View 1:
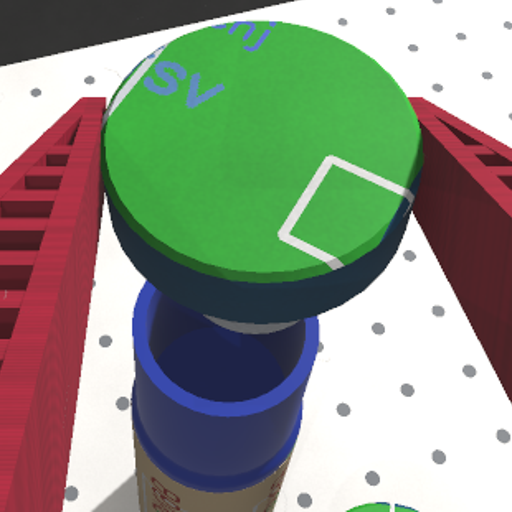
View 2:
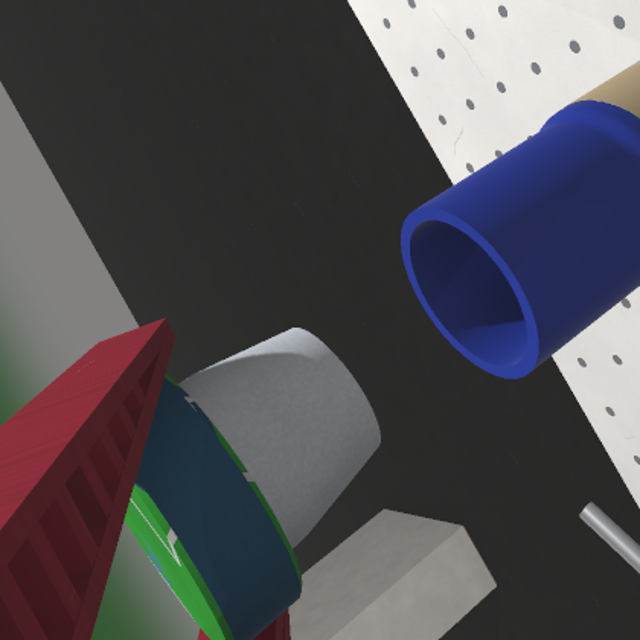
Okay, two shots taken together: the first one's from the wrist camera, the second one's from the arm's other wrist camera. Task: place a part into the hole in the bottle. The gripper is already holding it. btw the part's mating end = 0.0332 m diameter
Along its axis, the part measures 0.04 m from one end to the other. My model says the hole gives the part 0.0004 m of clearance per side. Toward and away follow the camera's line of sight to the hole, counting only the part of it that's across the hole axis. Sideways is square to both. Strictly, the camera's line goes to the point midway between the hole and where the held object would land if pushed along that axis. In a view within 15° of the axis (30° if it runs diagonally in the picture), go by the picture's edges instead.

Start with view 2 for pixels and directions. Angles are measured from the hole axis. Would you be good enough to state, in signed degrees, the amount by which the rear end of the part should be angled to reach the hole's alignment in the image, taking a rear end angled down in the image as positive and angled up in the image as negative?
-3°

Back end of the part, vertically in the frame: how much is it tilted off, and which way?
3°, down

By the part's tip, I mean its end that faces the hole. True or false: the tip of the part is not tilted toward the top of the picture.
False

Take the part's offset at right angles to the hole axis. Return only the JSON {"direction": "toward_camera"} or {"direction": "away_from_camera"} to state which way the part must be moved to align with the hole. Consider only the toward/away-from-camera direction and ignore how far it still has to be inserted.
{"direction": "away_from_camera"}

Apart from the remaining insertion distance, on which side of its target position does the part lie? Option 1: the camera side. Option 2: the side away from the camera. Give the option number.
1
